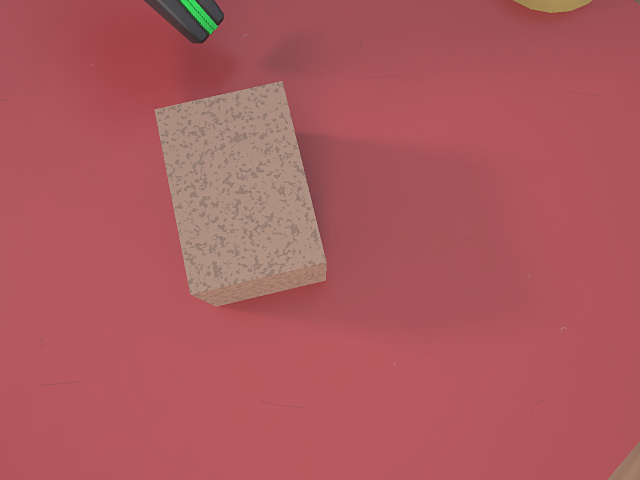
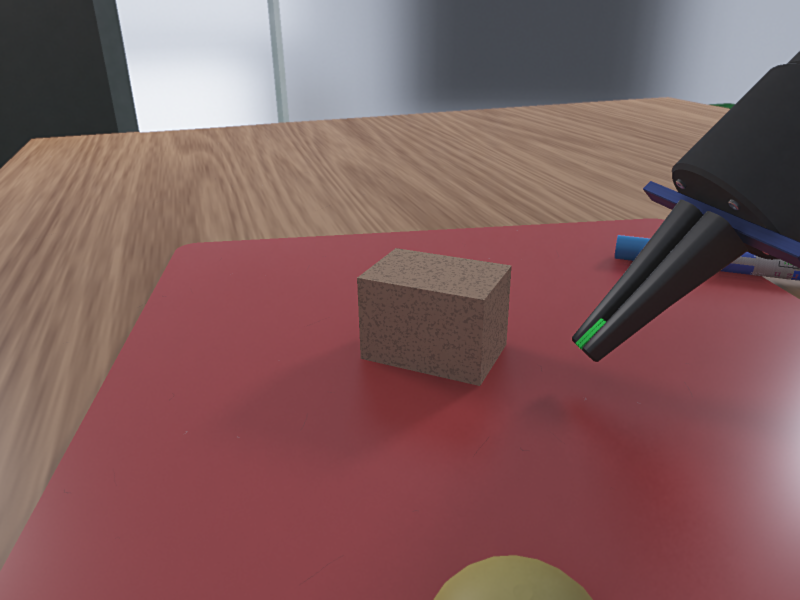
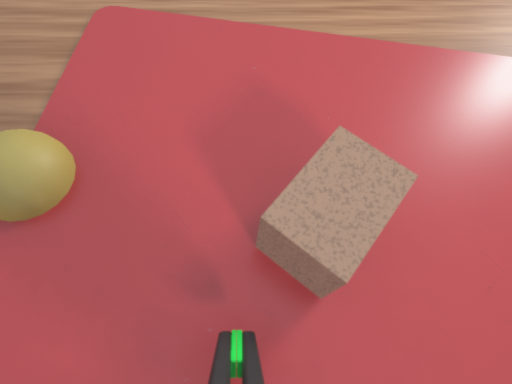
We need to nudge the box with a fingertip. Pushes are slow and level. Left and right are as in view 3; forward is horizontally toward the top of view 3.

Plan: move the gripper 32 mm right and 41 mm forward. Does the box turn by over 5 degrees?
No.

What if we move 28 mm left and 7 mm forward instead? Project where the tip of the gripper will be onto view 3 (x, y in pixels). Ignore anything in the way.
[173, 321]

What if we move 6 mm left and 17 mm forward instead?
[225, 297]
